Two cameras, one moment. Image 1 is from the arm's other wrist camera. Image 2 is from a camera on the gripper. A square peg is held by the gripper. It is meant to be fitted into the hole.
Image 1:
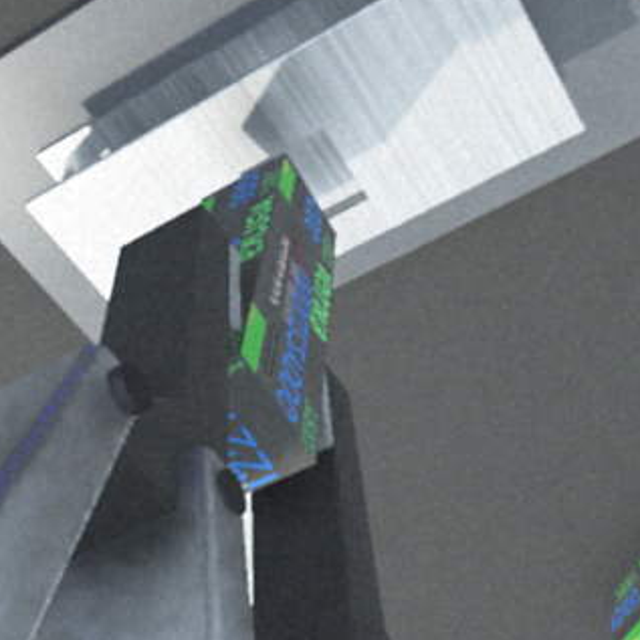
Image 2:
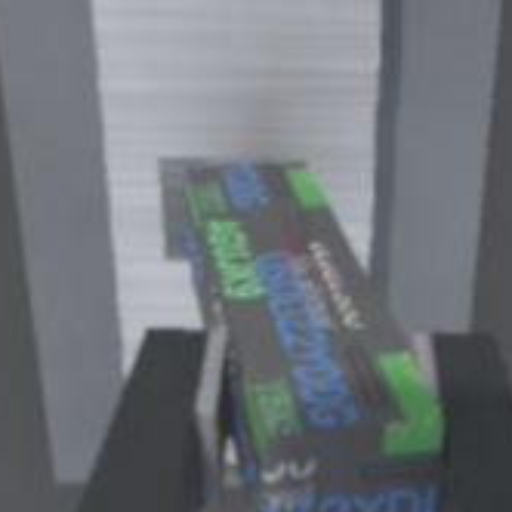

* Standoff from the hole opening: 13.4 mm
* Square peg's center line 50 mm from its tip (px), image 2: (316, 406)
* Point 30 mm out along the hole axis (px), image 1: (314, 284)
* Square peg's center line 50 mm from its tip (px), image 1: (234, 363)
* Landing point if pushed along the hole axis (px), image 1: (267, 175)
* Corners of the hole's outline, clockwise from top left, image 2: (157, 157), (272, 159), (273, 263), (164, 261)

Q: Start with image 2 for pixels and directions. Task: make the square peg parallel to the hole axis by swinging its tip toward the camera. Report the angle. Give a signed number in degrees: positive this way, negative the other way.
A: 2.6

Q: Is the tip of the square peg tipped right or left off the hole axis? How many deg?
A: Left, 11.7°

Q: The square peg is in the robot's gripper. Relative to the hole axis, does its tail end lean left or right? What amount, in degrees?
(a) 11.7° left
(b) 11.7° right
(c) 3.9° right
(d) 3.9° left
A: b
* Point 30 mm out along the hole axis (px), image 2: (198, 302)
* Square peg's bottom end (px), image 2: (247, 221)
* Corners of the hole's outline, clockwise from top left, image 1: (238, 173), (322, 128), (369, 198), (288, 241)
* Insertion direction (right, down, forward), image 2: [0.02, -0.55, 0.83]

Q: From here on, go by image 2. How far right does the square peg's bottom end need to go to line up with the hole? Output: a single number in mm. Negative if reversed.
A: -4.6

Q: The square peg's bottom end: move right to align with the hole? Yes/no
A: No
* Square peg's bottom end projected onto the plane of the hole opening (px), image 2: (252, 185)
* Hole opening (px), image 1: (304, 186)
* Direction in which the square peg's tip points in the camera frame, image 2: [-0.19, -0.54, 0.82]
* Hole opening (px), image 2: (217, 211)
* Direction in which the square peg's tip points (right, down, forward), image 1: [0.10, -0.41, 0.90]

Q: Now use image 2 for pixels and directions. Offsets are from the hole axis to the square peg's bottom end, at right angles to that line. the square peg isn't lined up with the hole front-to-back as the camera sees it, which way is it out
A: forward, toward the camera

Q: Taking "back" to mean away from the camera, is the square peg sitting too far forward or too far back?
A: too far forward
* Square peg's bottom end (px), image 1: (269, 215)

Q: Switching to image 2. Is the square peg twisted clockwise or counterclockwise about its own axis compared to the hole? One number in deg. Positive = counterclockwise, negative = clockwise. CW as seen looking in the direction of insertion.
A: 0.0

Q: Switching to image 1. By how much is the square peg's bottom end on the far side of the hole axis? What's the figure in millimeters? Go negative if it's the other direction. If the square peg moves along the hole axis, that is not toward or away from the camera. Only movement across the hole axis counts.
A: -2.8

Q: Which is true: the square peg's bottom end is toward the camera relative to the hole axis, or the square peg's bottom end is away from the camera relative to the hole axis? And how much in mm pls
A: Toward, 2.8 mm
